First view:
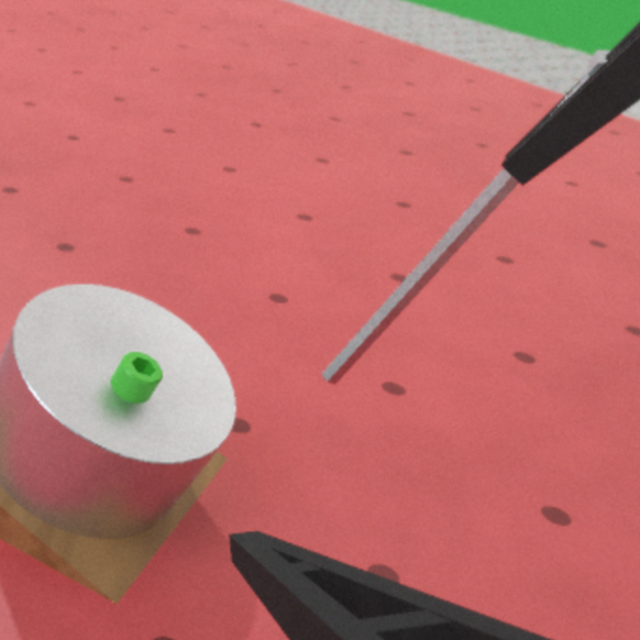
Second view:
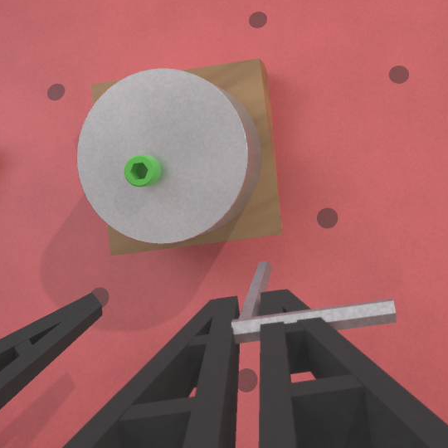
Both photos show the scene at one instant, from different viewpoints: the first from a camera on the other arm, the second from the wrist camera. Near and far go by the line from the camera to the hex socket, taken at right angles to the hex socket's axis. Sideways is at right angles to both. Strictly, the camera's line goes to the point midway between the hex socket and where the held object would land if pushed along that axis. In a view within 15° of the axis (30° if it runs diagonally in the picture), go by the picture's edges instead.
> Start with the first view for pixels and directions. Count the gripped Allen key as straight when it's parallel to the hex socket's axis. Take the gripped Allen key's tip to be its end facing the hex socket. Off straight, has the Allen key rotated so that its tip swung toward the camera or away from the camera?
Toward the camera
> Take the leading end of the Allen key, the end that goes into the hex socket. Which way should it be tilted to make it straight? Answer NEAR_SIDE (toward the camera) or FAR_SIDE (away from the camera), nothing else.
FAR_SIDE
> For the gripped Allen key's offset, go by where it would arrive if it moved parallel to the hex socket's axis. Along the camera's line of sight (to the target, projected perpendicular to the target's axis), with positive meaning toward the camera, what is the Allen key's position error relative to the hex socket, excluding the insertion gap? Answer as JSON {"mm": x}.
{"mm": -25.2}
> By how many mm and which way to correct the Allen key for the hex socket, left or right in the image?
26.5 mm left
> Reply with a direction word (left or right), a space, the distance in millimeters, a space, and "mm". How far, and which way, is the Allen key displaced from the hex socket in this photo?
right 26.5 mm
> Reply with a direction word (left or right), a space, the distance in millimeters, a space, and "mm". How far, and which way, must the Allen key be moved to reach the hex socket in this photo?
left 26.5 mm
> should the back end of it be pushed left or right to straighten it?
left
